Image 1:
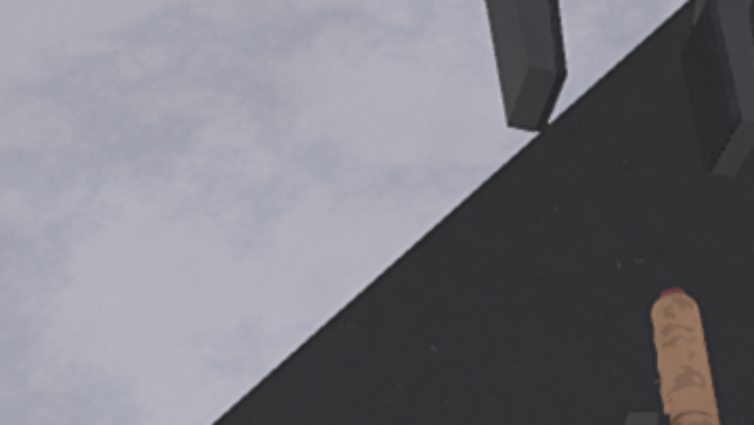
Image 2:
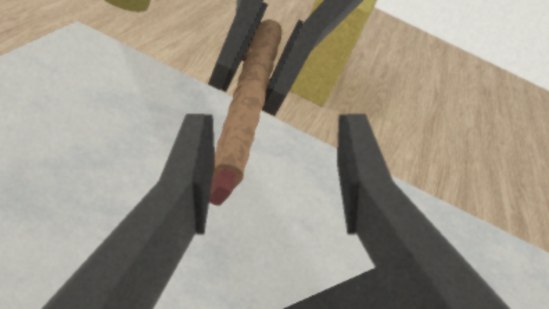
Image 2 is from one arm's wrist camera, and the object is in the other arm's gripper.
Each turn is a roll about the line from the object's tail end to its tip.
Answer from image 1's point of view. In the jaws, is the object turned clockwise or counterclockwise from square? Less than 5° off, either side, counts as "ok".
counterclockwise
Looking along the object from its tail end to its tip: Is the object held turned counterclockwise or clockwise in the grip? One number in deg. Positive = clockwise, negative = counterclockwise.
-10
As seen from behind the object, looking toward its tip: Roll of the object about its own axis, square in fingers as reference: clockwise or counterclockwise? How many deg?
counterclockwise, 10°
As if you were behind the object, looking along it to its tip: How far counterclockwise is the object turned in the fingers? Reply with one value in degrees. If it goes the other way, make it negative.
10
